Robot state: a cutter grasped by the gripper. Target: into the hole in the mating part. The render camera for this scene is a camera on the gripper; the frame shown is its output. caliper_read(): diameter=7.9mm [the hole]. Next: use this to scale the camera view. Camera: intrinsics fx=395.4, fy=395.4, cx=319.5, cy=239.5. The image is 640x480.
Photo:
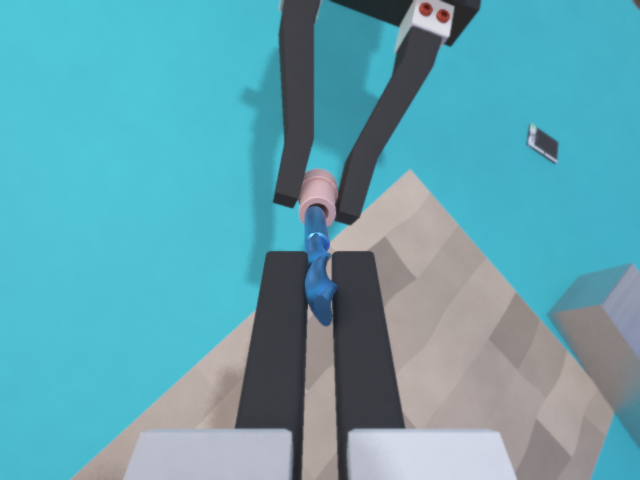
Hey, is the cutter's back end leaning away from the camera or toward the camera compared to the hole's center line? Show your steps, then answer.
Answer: Leading end at (314, 215)
50 mm back along its center line: (320, 279)
If it were straight, that would be at (312, 307)
The difference has a component of 26.4 px toward the camera
At about 3.67 px/mm, that's 26.4 / 3.67 = 7.2 mm
Its back end leans asin(7.2 / 50) = 8° that way, so its leading end points away from the camera
Final answer: Toward

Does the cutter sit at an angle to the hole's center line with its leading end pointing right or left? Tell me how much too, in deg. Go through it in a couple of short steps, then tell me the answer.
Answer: Leading end at (314, 215)
50 mm back along its center line: (320, 279)
If it were straight, that would be at (312, 307)
The difference has a component of 7.4 px right
At about 4.49 px/mm, that's 7.4 / 4.49 = 1.6 mm
Its back end leans asin(1.6 / 50) = 2° that way, so its leading end points left
Final answer: 2° left

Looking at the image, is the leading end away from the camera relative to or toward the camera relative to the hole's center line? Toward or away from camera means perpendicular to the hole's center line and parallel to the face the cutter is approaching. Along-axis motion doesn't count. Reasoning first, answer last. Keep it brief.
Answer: Leading end at (314, 215), hole at (317, 214)
Gap along the axis ≈ 3.9 mm
Pushed straight in, it lands at (314, 210)
Its miss has a component of 3.1 px toward the camera
Scale that way ≈ 2.63 px/mm
Offset = 3.1 / 2.63 = 1.2 mm
Final answer: Toward
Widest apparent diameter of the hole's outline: 22 px
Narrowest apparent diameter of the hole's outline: 20 px
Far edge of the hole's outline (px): (317, 224)
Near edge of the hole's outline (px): (317, 203)
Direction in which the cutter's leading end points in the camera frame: [-0.04, -0.34, 0.94]
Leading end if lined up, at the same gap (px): (317, 218)
